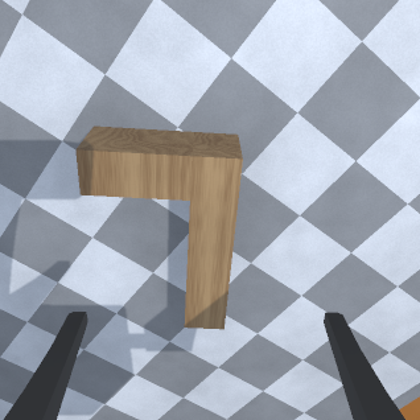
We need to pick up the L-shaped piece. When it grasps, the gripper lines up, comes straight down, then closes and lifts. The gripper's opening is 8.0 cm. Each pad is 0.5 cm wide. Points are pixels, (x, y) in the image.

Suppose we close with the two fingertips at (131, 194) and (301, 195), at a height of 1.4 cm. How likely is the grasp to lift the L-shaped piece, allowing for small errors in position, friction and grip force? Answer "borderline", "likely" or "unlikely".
likely
